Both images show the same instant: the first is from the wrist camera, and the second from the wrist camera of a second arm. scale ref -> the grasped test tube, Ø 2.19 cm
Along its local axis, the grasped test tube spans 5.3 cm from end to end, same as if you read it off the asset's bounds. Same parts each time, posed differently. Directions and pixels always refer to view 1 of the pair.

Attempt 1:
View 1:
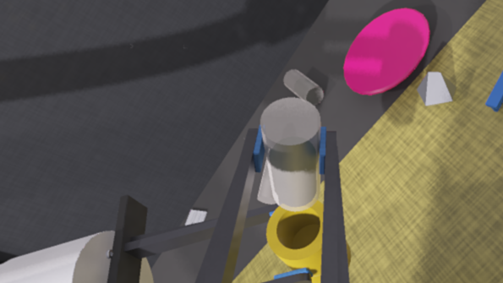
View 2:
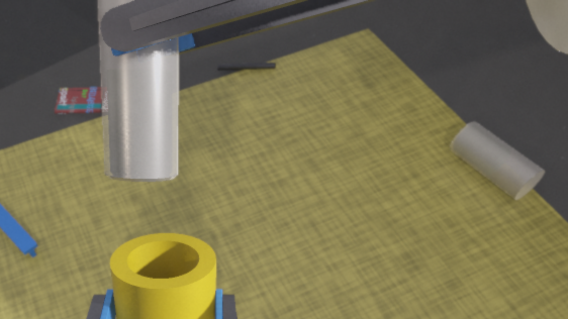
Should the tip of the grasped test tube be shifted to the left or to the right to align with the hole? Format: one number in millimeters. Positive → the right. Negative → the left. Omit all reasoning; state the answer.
-7
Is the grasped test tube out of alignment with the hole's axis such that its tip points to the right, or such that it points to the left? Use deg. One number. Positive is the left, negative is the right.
+16
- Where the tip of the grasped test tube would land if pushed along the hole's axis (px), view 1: (311, 212)

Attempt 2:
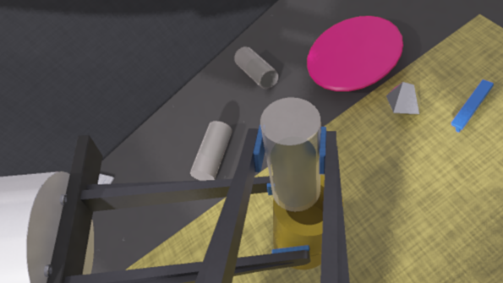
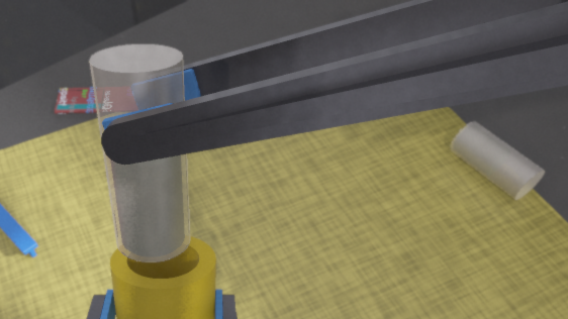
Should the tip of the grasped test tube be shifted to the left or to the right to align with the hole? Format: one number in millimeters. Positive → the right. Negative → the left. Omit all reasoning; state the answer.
+6
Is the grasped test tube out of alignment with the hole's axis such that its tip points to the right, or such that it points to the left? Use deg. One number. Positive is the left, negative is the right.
-5
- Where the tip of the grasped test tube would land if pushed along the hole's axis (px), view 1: (295, 200)
